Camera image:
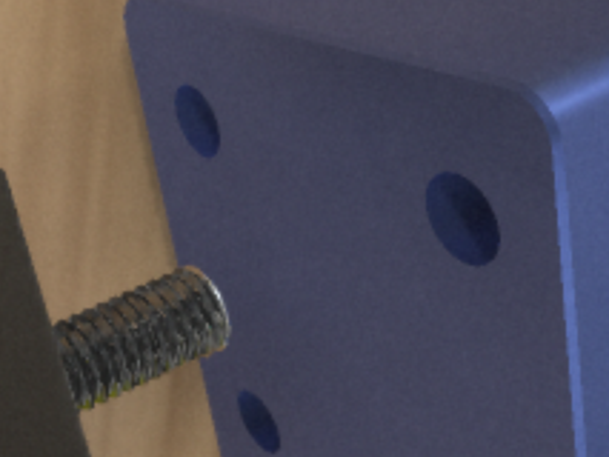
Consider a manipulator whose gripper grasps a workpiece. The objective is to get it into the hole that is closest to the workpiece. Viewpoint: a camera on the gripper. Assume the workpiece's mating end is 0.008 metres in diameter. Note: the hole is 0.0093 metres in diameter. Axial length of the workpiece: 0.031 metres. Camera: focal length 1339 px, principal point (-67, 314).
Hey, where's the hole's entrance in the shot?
(461, 219)
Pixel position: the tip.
(205, 306)
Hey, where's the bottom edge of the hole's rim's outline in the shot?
(485, 265)
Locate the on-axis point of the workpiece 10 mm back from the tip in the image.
(104, 351)
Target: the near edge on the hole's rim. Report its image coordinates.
(490, 206)
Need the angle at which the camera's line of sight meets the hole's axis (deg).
56°
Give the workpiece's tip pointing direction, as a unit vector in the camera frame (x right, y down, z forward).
[0.89, -0.38, 0.25]
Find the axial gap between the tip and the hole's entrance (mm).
26.8 mm
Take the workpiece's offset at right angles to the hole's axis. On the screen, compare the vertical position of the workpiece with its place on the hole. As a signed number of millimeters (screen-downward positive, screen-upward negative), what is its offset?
-2.9 mm
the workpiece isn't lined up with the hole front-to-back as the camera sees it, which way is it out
forward, toward the camera
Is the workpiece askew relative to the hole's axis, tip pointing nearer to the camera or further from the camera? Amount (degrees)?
Further, 1°
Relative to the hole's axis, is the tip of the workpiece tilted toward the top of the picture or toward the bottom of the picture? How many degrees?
Down, 2°
